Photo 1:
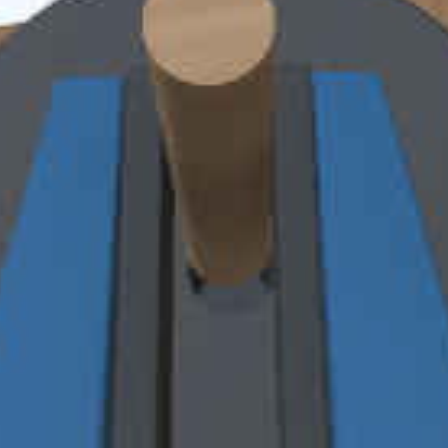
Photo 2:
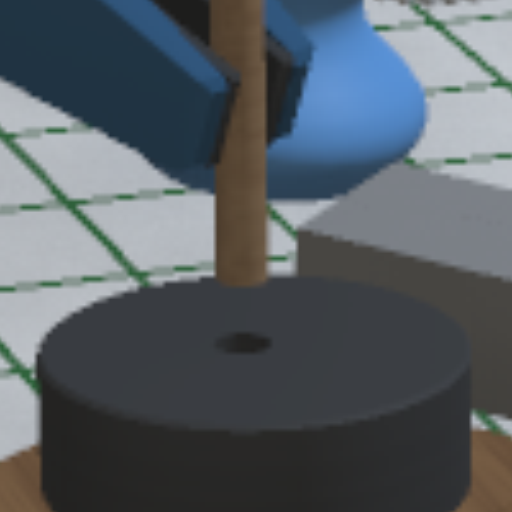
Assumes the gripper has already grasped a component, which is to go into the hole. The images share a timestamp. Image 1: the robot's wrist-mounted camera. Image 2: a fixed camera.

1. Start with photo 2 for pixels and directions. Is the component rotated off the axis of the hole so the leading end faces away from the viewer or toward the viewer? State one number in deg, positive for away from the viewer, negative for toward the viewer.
0
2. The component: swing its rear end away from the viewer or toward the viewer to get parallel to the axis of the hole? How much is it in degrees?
0 degrees
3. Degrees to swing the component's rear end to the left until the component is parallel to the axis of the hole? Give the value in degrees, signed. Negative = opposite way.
0
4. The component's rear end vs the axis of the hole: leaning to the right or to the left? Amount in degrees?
0 degrees
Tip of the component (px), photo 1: (228, 245)
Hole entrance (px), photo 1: (232, 271)
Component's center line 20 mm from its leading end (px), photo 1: (220, 157)
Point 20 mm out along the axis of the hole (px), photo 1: (225, 194)
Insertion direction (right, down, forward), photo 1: [0.01, 0.26, 0.97]
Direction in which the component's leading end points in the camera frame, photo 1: [0.02, 0.26, 0.97]
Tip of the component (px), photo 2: (242, 277)
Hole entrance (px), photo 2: (242, 343)
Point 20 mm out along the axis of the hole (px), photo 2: (239, 166)
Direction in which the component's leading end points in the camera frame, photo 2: [0.02, 0.88, 0.47]
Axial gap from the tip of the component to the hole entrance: 7.5 mm
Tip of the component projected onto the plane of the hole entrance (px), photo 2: (243, 343)
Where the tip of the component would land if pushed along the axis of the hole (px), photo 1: (231, 271)
